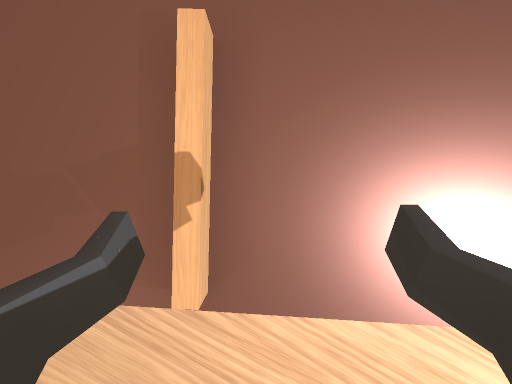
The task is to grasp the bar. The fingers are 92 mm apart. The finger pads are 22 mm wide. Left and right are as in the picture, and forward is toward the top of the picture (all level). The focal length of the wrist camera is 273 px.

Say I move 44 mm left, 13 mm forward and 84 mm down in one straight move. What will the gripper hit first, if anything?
Nothing
